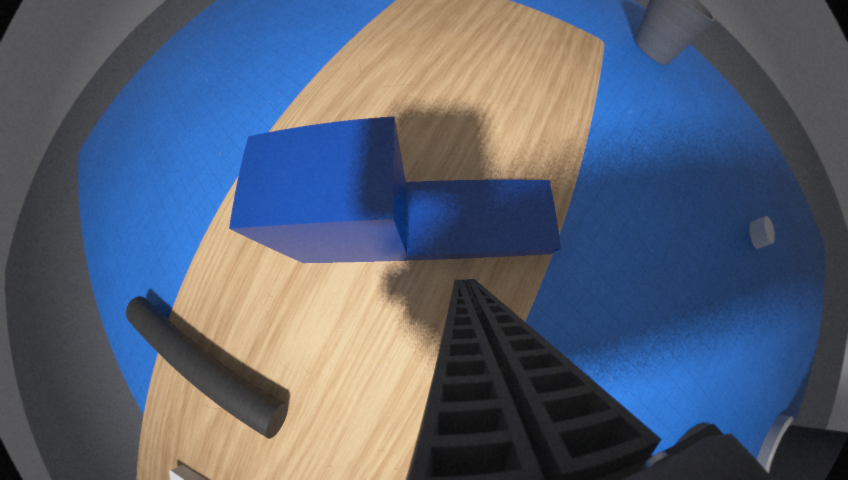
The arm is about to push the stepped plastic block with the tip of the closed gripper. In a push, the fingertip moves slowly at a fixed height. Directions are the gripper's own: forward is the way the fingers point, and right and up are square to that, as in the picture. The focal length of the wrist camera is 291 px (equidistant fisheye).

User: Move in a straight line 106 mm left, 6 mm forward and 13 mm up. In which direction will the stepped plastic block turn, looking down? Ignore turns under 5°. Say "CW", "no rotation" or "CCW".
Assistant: no rotation

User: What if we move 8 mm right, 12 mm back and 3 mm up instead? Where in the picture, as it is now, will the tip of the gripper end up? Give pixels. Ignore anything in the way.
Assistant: (483, 287)

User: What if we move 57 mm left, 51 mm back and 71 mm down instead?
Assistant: (357, 448)
